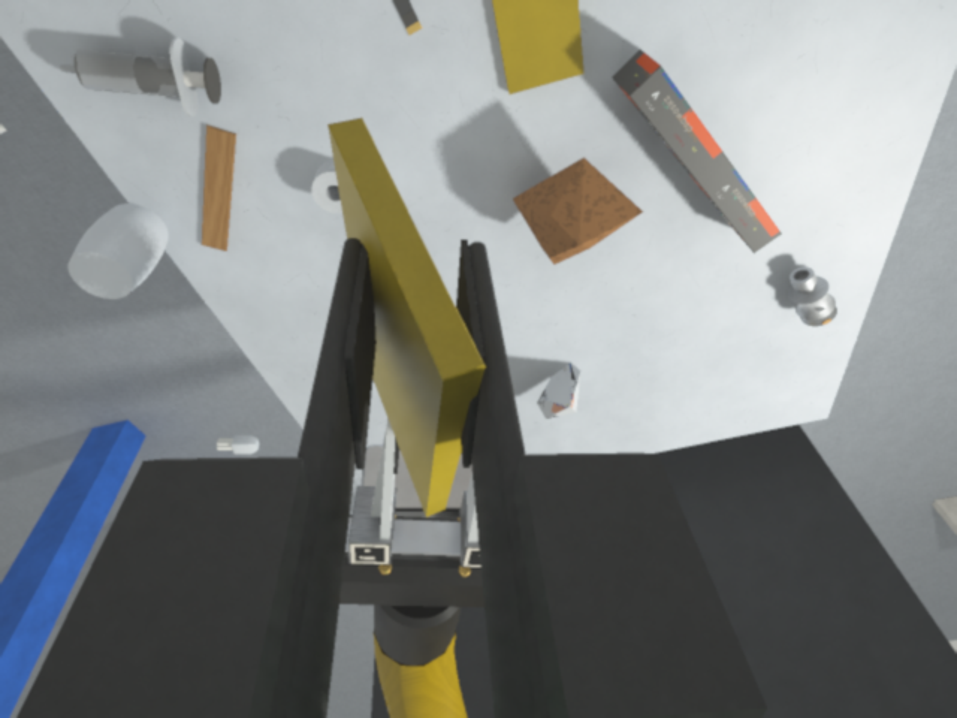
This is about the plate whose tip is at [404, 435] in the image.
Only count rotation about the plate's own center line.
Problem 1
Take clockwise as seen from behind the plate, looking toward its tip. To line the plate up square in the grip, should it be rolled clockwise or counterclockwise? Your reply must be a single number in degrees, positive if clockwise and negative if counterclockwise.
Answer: 21
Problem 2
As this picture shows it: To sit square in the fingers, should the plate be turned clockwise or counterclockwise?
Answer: Clockwise
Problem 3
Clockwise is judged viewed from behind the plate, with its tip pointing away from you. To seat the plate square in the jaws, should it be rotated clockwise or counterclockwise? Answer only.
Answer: Clockwise
